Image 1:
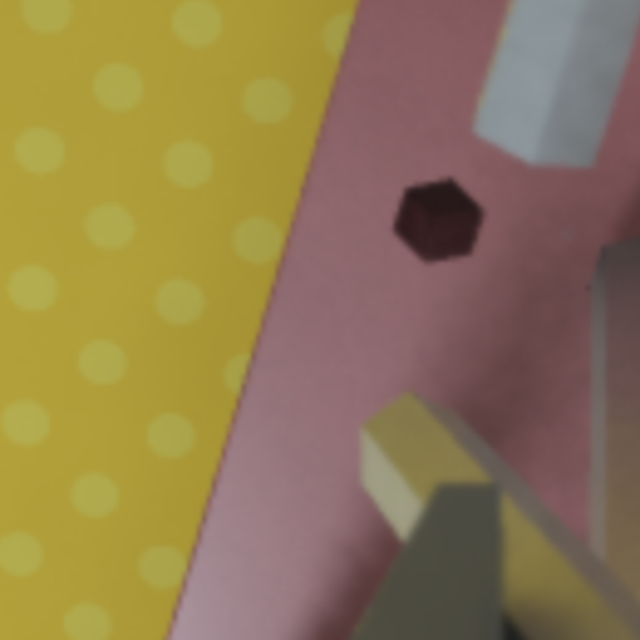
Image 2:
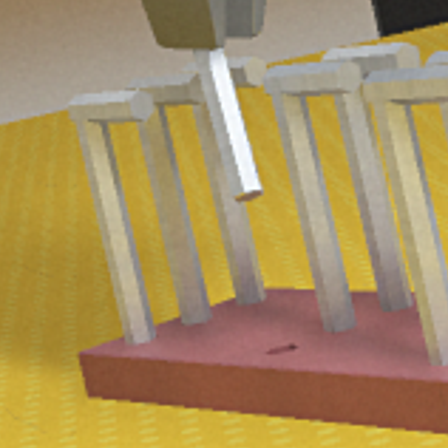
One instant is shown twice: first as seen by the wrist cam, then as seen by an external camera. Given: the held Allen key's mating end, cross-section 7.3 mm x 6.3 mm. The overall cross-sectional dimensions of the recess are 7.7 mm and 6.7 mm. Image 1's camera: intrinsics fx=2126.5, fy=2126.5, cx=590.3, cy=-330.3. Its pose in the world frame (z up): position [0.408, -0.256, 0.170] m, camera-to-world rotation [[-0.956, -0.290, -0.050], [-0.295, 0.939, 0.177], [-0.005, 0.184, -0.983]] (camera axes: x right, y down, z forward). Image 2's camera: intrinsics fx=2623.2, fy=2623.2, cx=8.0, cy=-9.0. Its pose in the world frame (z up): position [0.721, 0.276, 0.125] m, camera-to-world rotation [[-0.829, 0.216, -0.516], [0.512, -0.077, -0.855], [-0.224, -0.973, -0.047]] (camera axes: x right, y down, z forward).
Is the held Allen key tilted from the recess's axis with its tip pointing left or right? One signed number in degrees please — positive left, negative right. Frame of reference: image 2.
-2
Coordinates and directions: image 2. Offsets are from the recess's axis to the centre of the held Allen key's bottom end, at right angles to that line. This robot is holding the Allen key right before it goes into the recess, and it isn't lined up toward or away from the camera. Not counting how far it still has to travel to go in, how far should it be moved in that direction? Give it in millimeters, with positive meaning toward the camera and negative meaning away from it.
+0.7 mm
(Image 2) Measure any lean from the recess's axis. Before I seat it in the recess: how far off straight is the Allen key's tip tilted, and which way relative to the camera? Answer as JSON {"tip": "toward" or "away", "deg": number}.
{"tip": "toward", "deg": 23}
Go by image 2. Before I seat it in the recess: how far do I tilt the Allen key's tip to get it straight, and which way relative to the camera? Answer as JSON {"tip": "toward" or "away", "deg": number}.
{"tip": "away", "deg": 23}
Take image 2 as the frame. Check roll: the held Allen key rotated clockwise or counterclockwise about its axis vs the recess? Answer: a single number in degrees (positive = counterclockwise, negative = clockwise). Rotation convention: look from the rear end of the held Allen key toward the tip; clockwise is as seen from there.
17
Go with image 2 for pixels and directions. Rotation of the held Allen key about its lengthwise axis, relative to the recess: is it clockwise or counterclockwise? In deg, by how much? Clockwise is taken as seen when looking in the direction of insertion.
17° counterclockwise
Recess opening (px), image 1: (438, 221)
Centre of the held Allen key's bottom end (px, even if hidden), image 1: (409, 446)
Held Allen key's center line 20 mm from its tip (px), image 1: (483, 536)
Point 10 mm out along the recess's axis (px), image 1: (428, 279)
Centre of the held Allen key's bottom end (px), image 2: (248, 197)
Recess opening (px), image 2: (282, 349)
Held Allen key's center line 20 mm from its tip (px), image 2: (225, 110)
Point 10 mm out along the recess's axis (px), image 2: (272, 304)
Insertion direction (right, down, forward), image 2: [0.22, 0.97, 0.05]
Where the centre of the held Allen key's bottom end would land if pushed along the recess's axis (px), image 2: (282, 348)
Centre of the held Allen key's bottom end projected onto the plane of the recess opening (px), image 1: (446, 218)
